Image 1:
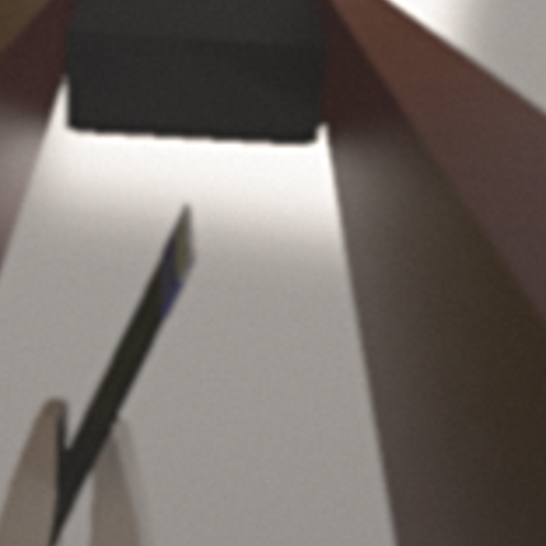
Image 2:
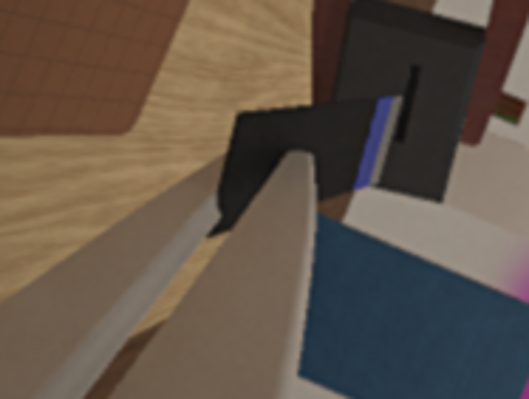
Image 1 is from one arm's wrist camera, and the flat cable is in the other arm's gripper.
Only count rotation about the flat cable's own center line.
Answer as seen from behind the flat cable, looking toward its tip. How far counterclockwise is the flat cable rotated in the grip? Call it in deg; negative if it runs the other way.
-18
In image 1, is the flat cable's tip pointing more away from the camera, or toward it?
toward
